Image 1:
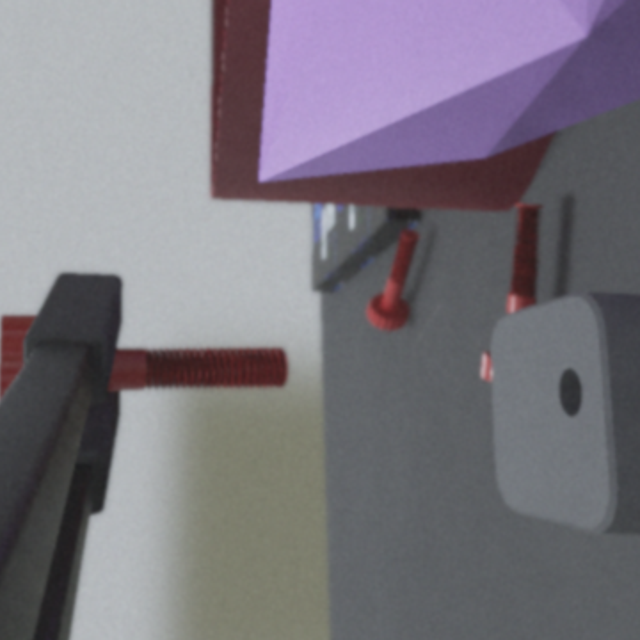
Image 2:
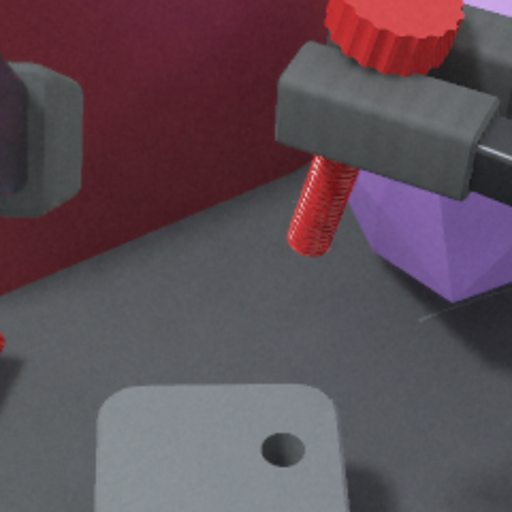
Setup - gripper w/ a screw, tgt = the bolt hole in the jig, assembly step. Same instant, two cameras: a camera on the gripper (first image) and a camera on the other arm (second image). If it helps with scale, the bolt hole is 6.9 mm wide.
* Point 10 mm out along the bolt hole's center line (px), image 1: [501, 389]
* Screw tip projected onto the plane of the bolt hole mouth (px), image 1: [573, 378]
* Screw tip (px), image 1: [282, 367]
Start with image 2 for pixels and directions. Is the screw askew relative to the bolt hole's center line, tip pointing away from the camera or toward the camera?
Away
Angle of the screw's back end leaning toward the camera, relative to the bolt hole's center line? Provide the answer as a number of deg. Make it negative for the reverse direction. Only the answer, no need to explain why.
2
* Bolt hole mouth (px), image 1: [570, 392]
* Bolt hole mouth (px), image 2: [283, 449]
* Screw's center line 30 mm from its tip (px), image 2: [377, 58]
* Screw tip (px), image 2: [308, 241]
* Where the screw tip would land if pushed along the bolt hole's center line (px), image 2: [290, 439]
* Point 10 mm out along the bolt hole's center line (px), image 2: [286, 408]
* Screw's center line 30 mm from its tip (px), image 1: [67, 369]
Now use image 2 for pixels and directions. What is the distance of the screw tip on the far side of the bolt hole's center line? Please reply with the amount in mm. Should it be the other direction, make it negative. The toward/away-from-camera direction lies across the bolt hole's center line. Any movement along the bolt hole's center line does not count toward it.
2
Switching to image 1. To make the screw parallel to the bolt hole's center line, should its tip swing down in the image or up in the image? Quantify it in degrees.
Down, 3°
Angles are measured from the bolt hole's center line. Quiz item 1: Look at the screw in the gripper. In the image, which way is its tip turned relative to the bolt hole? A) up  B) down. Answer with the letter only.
A
